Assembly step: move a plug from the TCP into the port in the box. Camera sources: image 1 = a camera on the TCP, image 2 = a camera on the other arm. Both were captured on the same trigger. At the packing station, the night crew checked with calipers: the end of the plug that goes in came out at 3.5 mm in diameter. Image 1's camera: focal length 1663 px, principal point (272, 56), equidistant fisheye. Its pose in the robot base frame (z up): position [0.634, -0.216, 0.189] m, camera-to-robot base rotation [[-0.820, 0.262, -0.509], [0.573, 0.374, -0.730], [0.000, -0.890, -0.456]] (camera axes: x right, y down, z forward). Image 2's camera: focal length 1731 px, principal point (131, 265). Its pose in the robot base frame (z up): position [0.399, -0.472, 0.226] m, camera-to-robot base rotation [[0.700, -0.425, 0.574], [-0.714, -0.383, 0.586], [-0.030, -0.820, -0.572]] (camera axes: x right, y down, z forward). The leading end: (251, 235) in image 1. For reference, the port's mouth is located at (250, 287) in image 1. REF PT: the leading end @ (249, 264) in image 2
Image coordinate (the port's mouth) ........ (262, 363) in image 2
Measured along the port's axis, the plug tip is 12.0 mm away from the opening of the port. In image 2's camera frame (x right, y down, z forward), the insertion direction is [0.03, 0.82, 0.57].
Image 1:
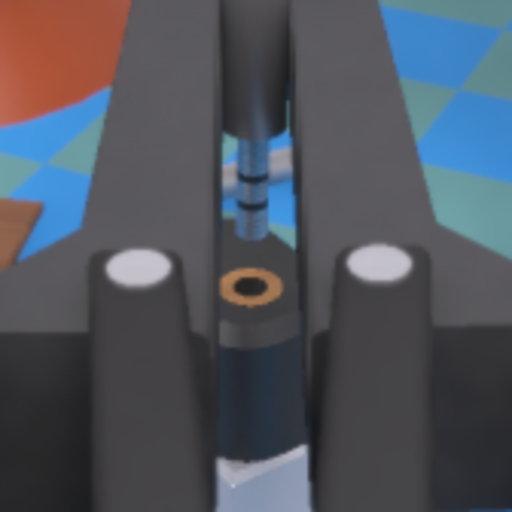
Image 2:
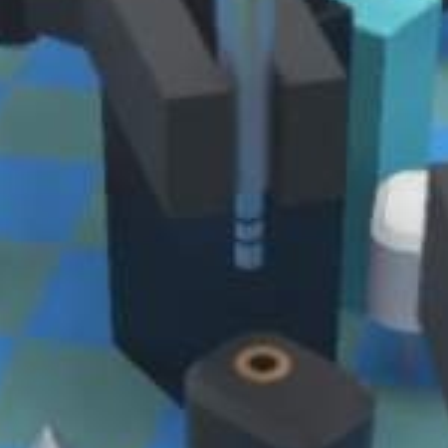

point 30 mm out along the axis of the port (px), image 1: (248, 59)
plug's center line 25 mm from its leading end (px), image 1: (255, 31)
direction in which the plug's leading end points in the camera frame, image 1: [-0.02, 0.89, 0.46]
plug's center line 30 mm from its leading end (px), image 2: (246, 73)
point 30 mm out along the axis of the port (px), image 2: (266, 180)
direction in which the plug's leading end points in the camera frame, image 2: [0.05, 0.82, 0.58]
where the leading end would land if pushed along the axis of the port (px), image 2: (248, 333)
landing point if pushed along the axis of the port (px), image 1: (252, 323)
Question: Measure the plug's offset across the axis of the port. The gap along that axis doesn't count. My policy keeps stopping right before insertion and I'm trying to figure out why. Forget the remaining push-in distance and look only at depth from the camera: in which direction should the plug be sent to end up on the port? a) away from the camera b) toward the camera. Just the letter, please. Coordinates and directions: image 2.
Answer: b
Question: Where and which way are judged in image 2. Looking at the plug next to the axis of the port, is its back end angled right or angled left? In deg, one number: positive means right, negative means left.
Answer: -1
